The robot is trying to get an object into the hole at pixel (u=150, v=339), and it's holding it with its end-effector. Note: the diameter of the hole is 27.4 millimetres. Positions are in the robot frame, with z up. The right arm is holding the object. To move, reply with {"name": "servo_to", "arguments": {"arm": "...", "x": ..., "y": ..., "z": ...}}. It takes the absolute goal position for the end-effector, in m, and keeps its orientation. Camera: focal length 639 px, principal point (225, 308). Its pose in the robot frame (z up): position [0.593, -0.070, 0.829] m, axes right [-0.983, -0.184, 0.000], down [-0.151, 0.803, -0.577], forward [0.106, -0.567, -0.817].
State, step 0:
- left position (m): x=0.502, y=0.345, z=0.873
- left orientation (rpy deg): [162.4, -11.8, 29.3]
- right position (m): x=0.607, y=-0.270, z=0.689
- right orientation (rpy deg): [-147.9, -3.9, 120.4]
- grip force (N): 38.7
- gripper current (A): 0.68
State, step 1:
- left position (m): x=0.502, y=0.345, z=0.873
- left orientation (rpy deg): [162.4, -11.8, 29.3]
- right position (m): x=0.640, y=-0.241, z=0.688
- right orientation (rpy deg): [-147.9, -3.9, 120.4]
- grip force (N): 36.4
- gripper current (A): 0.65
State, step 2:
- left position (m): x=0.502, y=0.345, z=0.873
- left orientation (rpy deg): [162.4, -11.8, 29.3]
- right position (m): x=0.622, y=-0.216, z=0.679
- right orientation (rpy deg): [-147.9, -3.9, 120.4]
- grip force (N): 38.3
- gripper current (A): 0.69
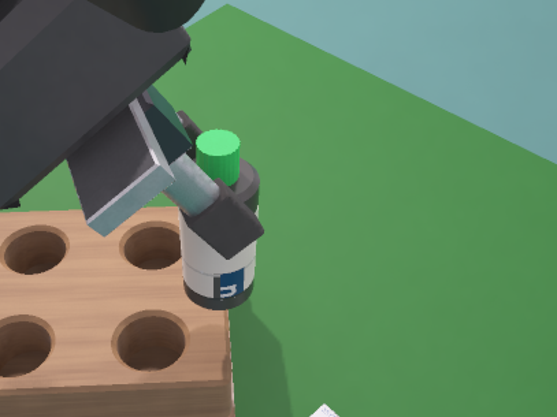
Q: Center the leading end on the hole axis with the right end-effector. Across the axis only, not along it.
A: {"name": "servo_to", "arguments": {"arm": "right", "x": 0.647, "y": -0.203, "z": 0.679}}
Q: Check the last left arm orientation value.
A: [162.4, -11.8, 29.3]
